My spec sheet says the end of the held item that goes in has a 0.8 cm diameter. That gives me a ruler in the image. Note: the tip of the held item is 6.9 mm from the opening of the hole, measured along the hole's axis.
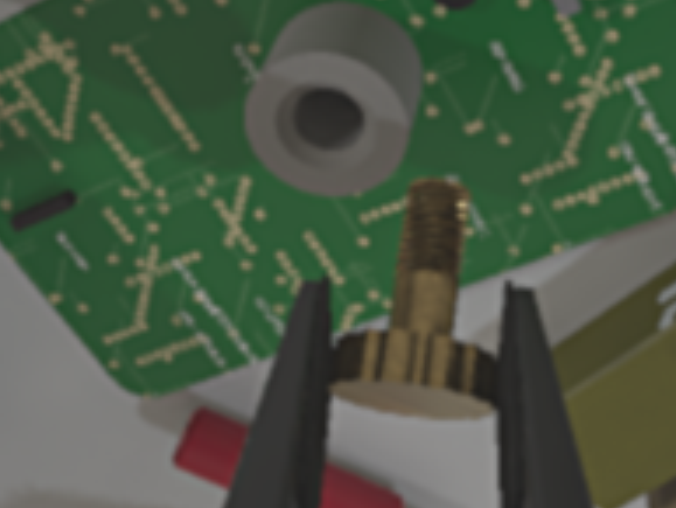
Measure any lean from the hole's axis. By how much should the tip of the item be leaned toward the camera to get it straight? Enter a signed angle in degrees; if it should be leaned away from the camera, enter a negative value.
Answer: -34°
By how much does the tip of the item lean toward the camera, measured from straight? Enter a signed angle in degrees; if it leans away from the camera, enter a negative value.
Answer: 34°
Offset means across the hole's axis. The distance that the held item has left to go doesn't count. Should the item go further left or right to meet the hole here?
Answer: left
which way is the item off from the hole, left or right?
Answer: right
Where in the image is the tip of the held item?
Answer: (439, 189)
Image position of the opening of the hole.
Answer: (326, 126)
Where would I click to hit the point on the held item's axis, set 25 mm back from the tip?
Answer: (411, 393)
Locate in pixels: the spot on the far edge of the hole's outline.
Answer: (318, 157)
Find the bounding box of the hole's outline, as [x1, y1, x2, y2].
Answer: [289, 94, 362, 158]
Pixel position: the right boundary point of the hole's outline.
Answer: (361, 137)
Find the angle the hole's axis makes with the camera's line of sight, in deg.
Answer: 32°
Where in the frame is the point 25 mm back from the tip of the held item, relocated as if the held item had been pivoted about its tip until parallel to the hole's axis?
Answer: (413, 321)
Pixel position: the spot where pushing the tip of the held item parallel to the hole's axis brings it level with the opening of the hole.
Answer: (445, 159)
